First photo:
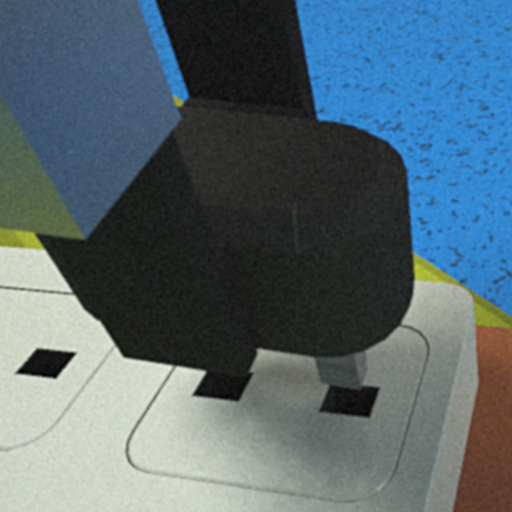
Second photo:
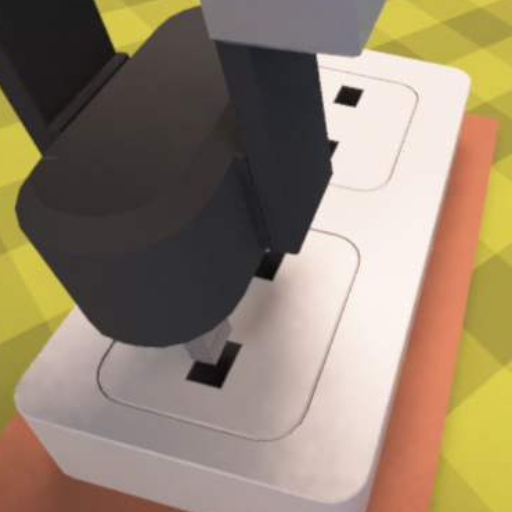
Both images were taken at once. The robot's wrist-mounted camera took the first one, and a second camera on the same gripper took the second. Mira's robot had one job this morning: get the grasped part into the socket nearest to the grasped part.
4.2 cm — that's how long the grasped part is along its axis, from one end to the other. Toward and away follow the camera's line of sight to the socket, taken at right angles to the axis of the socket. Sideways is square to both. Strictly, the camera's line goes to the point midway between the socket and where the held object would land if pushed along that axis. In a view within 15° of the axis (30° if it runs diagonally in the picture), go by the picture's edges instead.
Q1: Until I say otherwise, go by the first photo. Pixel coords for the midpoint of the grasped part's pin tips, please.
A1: (277, 366)
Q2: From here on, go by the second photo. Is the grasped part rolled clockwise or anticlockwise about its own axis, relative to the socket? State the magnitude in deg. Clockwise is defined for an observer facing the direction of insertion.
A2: 0°
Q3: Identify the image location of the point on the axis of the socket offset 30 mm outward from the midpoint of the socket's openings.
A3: (224, 184)
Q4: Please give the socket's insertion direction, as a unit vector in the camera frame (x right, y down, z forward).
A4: [-0.09, 0.71, 0.69]
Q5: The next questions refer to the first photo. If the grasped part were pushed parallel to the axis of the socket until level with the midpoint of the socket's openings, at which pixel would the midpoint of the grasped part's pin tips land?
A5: (286, 390)
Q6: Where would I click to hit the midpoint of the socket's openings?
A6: (285, 391)
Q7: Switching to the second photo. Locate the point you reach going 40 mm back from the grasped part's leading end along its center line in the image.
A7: (172, 101)
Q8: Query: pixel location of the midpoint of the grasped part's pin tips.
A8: (240, 288)
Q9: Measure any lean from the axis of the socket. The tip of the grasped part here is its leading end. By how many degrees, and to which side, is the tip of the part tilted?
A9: 7° to the right
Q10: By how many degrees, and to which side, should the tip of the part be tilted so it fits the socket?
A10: 7° to the left
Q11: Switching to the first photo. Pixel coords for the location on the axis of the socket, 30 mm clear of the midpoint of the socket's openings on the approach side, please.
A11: (234, 248)
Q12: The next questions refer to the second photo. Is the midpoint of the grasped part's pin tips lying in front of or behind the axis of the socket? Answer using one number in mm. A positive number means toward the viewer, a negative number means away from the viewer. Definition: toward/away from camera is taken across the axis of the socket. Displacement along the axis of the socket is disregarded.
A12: 0
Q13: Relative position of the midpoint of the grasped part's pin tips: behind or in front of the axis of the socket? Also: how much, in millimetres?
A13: 0 mm
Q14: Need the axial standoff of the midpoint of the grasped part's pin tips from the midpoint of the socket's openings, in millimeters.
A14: 6 mm
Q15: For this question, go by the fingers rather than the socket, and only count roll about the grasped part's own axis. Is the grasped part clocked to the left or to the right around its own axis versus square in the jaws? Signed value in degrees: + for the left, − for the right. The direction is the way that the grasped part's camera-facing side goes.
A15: 0
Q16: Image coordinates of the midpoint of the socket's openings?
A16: (241, 307)
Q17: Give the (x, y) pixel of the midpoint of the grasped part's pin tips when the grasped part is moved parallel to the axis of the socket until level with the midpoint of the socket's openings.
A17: (243, 307)
